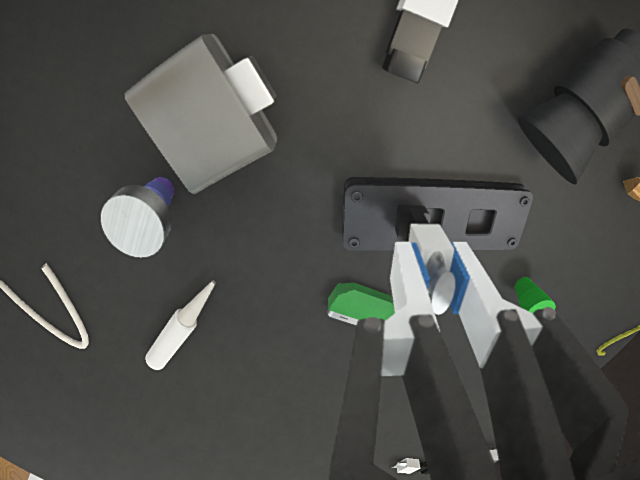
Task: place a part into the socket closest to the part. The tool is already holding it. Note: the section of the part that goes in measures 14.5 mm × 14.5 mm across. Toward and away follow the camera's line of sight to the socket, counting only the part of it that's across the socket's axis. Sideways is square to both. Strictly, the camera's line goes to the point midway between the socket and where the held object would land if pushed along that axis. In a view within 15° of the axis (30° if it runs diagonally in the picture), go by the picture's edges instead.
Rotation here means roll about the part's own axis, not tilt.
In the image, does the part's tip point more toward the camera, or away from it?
away
